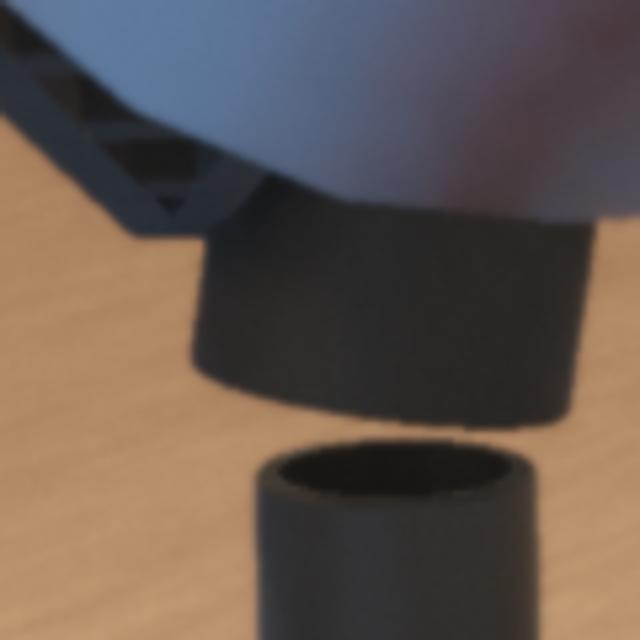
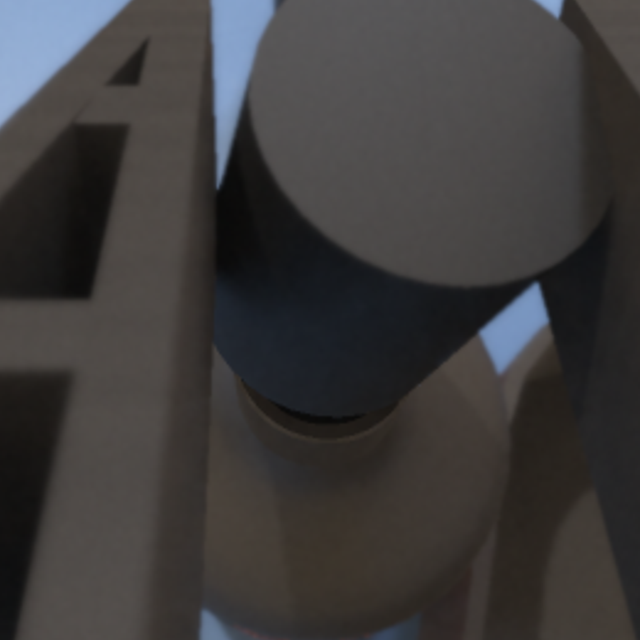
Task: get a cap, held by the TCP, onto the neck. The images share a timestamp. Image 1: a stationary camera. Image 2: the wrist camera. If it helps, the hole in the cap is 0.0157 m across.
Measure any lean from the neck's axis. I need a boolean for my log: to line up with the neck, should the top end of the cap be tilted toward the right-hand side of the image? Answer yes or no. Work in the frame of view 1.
no
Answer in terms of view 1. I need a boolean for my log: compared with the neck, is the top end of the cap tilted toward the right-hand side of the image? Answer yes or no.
yes
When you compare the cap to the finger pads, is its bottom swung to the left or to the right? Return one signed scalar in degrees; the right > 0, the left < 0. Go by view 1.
-9
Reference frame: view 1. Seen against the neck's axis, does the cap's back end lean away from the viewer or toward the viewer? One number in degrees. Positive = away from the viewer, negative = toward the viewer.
3
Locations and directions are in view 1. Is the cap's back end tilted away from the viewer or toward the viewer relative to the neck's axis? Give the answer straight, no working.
away
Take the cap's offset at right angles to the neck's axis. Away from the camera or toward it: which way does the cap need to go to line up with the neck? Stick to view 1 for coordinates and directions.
toward
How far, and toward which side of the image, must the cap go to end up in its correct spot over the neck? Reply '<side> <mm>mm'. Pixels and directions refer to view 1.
right 0.7mm
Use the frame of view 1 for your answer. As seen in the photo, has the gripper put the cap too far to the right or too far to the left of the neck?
It has put it too far to the left.
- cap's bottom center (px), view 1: (380, 390)
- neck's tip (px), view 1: (395, 468)
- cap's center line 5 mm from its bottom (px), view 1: (392, 298)
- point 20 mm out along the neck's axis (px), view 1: (387, 95)
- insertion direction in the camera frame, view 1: [-0.01, 0.97, 0.25]
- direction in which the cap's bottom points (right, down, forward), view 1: [-0.16, 0.97, 0.17]
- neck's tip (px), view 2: (325, 347)
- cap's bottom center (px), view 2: (325, 287)
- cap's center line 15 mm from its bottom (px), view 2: (375, 207)
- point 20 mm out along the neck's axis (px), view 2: (342, 258)
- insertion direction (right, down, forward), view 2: [0.01, 0.44, 0.90]
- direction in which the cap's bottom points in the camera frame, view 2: [-0.15, 0.45, 0.88]
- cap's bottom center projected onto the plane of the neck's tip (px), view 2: (323, 301)
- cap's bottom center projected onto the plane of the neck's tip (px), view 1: (381, 451)
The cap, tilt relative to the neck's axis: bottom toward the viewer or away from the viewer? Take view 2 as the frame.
toward
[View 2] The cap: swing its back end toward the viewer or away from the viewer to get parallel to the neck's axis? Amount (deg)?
3 deg toward
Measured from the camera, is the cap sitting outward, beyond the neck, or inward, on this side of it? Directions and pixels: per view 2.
Outward
